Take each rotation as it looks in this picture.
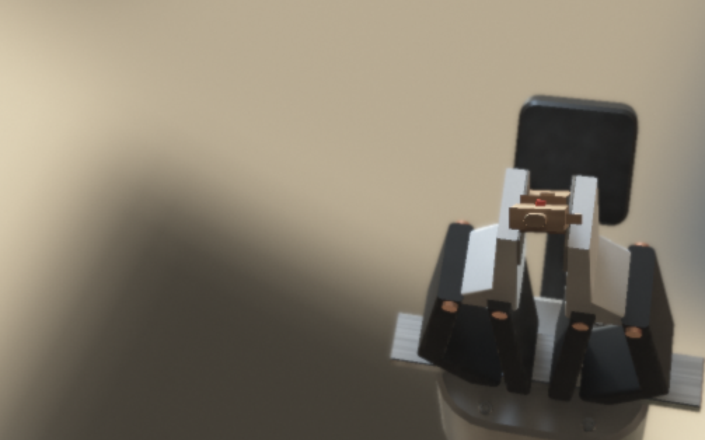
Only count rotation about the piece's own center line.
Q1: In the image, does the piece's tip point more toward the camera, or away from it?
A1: toward
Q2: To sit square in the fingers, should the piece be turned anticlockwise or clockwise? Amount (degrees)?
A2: 4.6° clockwise
